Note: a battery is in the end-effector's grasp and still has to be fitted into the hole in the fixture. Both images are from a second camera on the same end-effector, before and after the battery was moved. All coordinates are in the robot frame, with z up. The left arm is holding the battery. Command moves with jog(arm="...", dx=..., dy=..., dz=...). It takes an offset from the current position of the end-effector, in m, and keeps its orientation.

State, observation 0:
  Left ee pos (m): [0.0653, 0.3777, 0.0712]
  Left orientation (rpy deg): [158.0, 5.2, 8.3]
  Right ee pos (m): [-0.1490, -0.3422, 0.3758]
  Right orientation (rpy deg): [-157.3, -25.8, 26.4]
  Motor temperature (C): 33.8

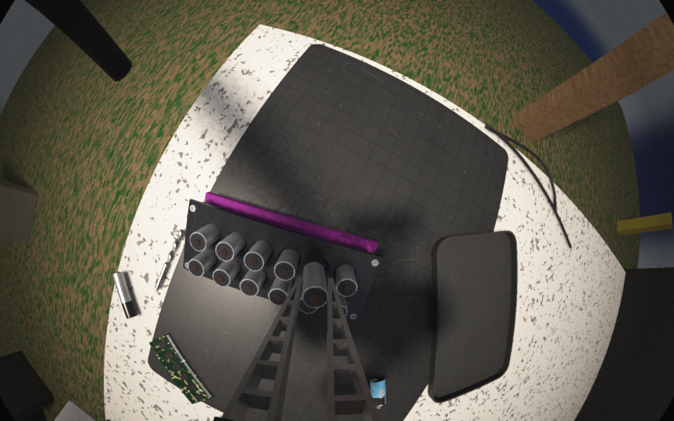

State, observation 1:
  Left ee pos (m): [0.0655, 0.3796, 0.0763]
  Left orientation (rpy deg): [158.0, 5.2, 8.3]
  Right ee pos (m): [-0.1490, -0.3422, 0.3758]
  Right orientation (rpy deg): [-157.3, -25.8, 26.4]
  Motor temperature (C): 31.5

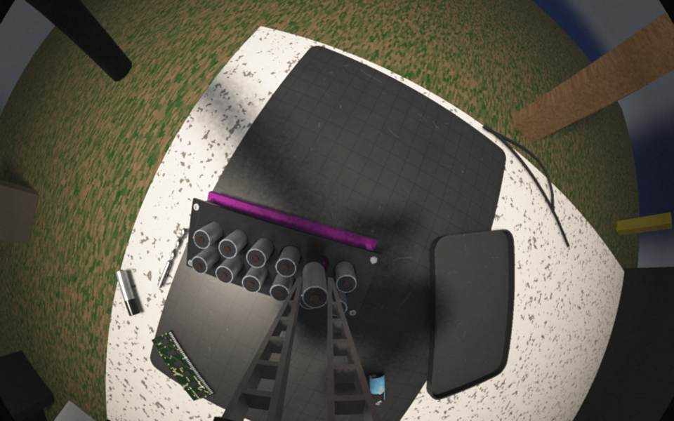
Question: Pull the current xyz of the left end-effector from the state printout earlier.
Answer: [0.0655, 0.3796, 0.0763]
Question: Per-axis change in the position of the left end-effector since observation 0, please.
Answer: [0.0002, 0.0019, 0.0051]
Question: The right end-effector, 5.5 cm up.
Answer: jog(arm="right", dx=0.0000, dy=0.0000, dz=0.0550)
